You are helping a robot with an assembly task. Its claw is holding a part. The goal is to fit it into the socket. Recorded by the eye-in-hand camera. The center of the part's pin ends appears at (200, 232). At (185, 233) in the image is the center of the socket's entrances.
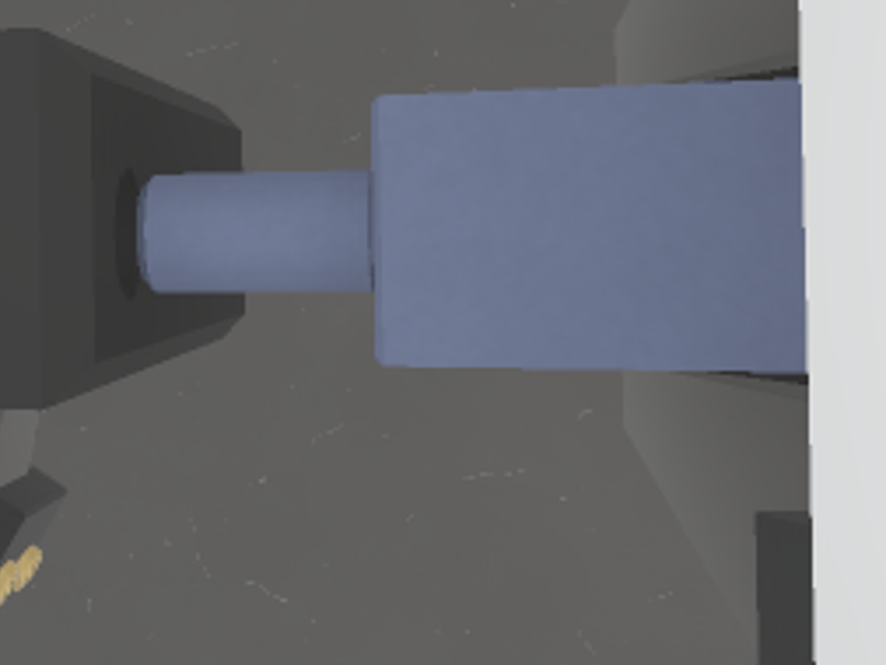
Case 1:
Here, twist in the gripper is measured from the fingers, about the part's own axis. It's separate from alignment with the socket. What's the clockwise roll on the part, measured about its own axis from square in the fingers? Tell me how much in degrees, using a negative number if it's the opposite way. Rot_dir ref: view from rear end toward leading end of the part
0
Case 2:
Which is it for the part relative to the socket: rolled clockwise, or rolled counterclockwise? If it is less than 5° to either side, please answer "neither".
neither
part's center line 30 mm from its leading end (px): (674, 227)
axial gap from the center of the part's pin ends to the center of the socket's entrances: 1.0 mm
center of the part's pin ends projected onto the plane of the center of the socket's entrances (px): (185, 233)
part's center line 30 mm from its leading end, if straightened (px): (674, 227)
